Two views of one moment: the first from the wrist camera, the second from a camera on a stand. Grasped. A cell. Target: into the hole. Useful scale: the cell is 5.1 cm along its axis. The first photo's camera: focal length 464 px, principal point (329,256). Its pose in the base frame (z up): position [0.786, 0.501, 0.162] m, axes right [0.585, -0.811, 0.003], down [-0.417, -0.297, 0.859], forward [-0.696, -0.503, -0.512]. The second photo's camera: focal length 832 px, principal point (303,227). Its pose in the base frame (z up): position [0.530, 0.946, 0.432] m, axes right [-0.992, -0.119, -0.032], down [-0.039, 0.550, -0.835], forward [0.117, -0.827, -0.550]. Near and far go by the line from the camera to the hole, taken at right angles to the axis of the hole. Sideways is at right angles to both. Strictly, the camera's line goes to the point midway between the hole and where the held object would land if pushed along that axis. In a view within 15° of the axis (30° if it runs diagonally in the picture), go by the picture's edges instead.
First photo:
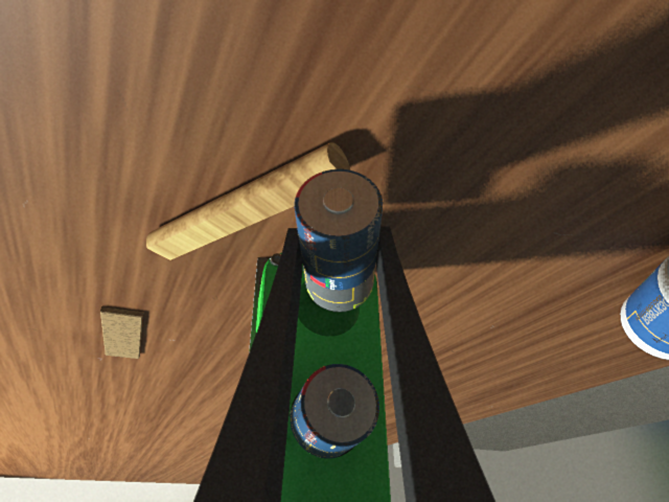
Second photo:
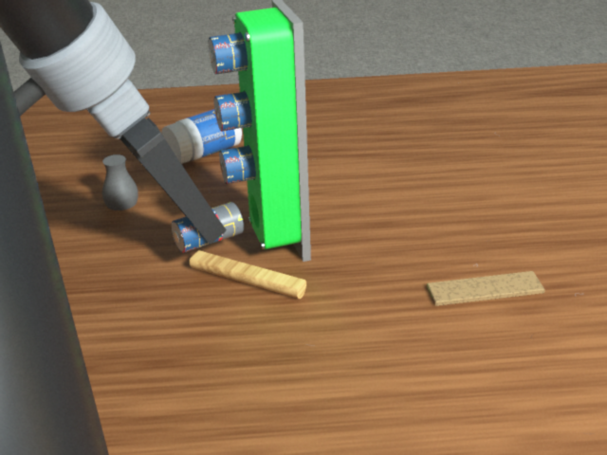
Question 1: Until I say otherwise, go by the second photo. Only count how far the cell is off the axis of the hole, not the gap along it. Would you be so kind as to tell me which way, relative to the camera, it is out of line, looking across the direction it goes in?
Away from the camera

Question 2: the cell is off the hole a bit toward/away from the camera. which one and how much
away, 3.5 mm

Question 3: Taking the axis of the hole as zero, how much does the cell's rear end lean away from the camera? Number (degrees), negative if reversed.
-11

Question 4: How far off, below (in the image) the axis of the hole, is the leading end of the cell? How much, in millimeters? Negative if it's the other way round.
1.9

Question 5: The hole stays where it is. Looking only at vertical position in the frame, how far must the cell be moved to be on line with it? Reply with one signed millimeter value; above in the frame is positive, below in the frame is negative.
+1.9 mm
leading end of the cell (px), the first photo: (339,280)
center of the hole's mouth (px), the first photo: (327,304)
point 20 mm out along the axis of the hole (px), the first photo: (337,282)
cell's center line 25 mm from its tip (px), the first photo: (339,246)
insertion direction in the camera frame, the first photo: [-0.20, 0.50, 0.84]
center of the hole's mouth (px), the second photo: (254,211)
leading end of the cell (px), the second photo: (236,217)
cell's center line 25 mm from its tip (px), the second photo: (207,227)
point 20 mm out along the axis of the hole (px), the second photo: (230,216)
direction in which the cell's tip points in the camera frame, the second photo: [0.86, -0.30, 0.41]
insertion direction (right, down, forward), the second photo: [0.95, -0.19, 0.24]
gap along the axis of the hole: 15.0 mm
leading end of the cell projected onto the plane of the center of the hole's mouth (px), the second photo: (254,214)
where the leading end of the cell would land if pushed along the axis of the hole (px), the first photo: (331,297)
